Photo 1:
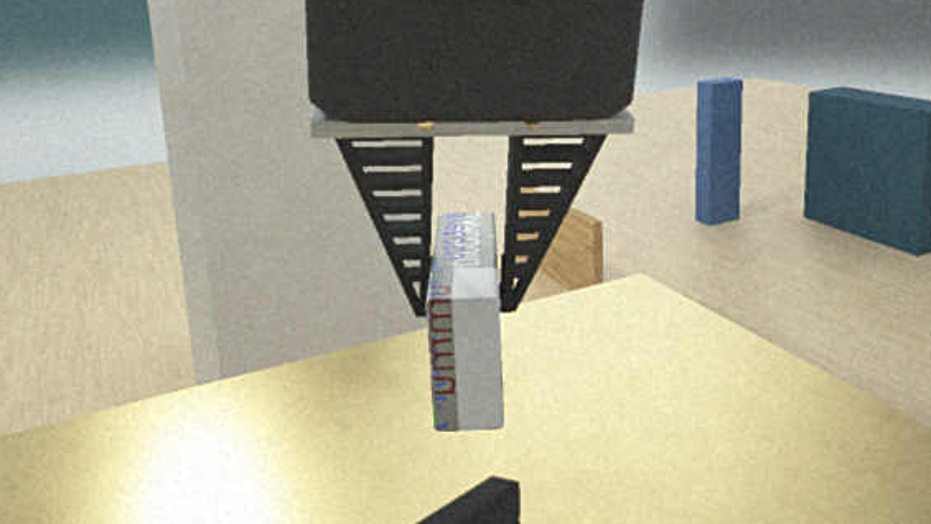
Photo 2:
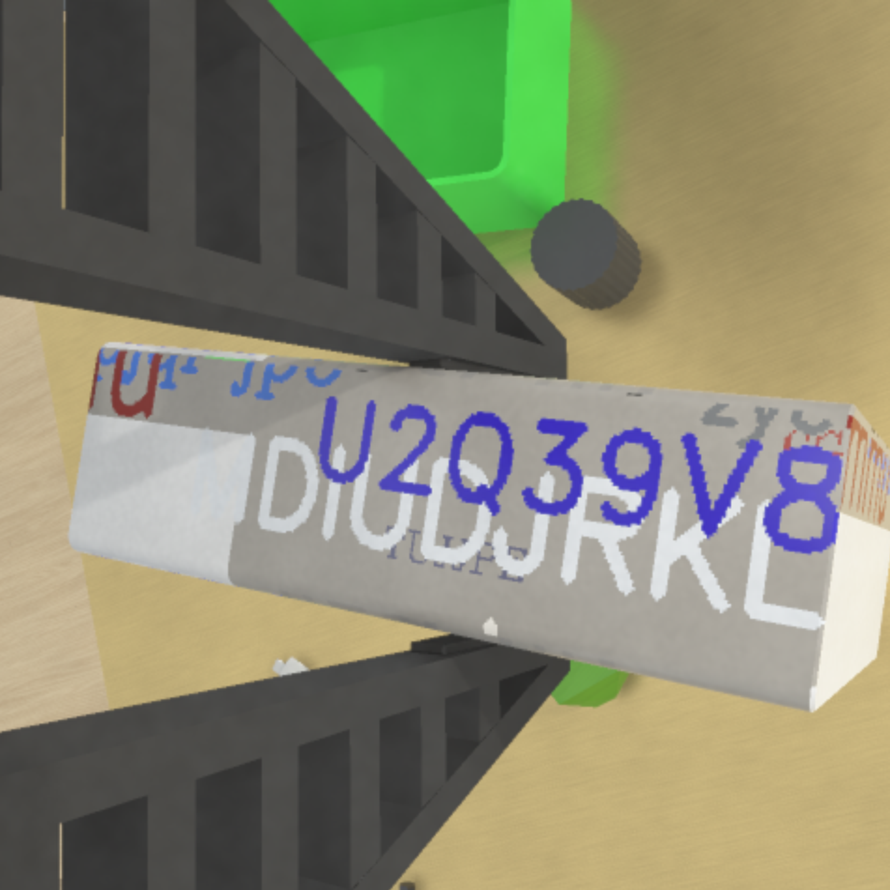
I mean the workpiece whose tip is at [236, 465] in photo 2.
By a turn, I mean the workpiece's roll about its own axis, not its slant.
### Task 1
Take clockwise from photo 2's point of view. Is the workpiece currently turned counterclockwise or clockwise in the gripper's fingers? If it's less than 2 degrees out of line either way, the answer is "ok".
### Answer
clockwise
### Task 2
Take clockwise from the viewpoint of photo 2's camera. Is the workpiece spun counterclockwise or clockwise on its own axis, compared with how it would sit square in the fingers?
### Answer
clockwise
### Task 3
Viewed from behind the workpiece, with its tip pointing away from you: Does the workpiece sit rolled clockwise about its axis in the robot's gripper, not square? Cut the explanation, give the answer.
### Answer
yes
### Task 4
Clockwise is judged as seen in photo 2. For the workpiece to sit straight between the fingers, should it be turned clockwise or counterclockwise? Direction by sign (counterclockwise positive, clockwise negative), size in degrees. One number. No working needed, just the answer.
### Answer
4
